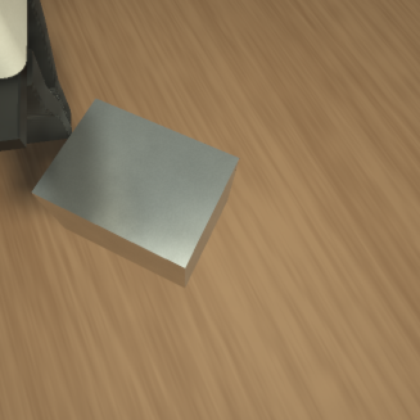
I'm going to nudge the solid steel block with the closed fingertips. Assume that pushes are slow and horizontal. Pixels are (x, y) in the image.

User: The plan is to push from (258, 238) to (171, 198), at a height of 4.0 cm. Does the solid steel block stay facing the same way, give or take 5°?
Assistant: Yes
